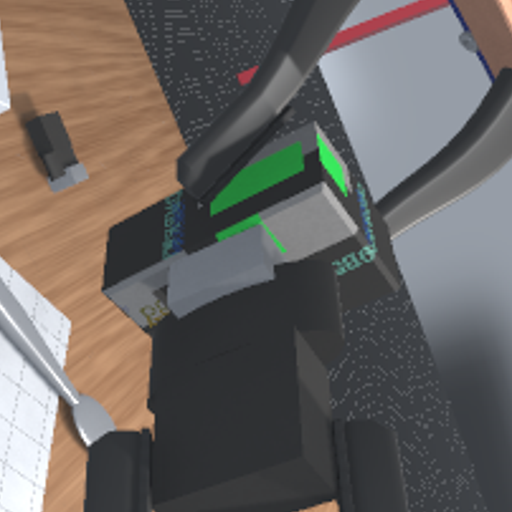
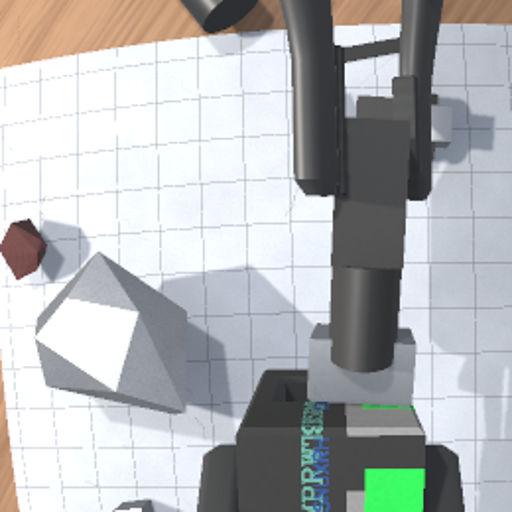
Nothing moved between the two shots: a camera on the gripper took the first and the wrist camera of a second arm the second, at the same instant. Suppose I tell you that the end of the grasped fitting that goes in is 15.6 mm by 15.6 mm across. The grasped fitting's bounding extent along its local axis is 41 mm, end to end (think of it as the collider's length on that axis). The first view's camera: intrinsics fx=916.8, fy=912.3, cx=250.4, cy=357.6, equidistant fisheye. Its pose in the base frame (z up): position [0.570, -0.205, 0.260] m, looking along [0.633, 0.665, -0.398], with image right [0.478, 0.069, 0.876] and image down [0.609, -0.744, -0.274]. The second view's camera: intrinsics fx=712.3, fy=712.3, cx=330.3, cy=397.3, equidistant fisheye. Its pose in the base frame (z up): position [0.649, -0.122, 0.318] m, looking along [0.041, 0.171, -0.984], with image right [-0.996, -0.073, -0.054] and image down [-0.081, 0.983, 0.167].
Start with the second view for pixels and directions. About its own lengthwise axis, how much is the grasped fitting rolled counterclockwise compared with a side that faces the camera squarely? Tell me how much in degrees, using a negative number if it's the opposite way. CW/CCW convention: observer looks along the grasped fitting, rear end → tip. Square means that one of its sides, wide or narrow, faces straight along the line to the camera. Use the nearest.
0
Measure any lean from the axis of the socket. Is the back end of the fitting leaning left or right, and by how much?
Right, 3°
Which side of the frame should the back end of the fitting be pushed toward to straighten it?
Left
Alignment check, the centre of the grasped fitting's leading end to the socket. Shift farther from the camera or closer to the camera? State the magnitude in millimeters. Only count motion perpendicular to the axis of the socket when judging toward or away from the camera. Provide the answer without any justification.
4.7 mm farther
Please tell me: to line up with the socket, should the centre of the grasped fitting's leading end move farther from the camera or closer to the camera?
farther
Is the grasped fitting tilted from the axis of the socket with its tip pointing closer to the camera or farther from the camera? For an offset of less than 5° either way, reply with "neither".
neither
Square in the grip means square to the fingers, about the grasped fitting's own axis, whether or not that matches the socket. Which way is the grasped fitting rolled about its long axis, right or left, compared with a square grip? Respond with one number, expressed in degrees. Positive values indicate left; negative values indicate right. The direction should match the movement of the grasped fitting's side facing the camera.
-28
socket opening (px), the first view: (231, 303)
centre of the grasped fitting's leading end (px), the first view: (241, 275)
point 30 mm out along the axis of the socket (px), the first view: (235, 461)
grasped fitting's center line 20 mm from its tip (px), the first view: (242, 373)
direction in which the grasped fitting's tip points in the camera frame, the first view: [-0.01, -0.73, 0.68]
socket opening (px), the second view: (330, 388)
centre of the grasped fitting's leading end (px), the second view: (360, 391)
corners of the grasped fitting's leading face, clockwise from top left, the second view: (316, 378), (404, 383), (409, 406), (309, 401)
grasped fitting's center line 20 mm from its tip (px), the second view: (366, 265)
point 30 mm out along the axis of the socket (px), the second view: (330, 204)
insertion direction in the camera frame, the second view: [0.00, 0.97, 0.25]
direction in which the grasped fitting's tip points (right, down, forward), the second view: [-0.04, 0.97, 0.25]
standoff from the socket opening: 0.5 mm
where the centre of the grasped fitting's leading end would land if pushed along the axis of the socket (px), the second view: (360, 395)
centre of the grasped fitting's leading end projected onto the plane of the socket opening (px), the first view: (241, 273)
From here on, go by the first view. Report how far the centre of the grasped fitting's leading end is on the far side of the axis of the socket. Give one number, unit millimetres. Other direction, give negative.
-6.5
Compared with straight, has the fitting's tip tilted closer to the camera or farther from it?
Farther from the camera.
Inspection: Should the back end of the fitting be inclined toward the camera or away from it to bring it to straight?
The back end should be inclined 2° away from the camera.
